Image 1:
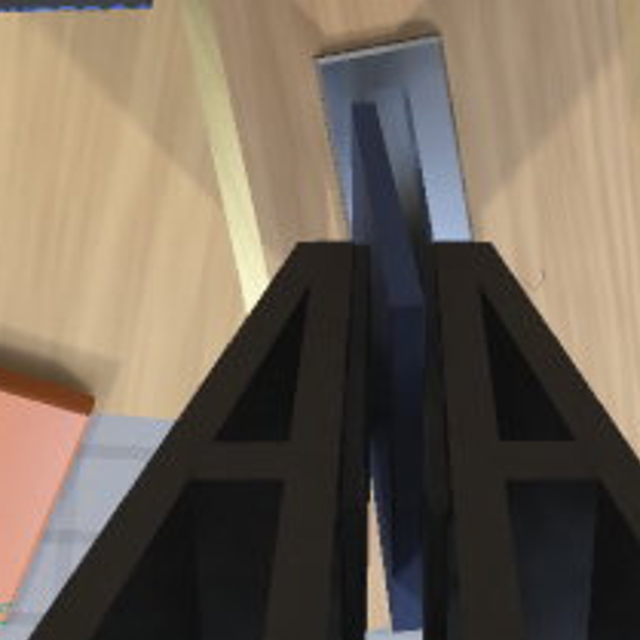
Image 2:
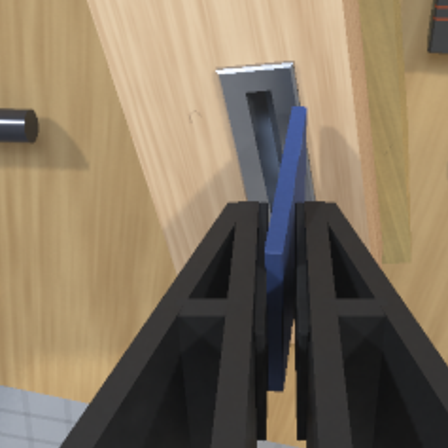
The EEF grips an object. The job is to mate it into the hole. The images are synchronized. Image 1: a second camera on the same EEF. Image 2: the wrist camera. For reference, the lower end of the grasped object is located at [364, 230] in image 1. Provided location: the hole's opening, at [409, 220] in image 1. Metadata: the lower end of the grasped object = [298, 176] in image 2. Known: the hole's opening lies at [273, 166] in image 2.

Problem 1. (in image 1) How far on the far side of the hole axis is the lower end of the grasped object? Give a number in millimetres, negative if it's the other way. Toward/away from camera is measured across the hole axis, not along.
-1.0
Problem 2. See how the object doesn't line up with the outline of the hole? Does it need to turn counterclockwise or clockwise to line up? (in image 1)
counterclockwise
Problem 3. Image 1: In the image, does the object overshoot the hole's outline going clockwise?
Yes.
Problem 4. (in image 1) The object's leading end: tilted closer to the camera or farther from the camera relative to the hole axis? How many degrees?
0.0°
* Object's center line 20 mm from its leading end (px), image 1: [388, 364]
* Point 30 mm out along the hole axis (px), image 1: [464, 434]
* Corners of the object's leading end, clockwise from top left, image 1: [350, 102], [375, 101], [377, 351], [354, 353]
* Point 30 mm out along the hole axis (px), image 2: [244, 302]
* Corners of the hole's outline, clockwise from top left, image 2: [245, 92], [271, 90], [297, 230], [274, 232]
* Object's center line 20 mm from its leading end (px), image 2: [285, 263]
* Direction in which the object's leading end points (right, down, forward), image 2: [0.11, -0.65, 0.75]
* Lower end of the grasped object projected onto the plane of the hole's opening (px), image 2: [300, 169]
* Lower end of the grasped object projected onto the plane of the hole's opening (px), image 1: [362, 220]
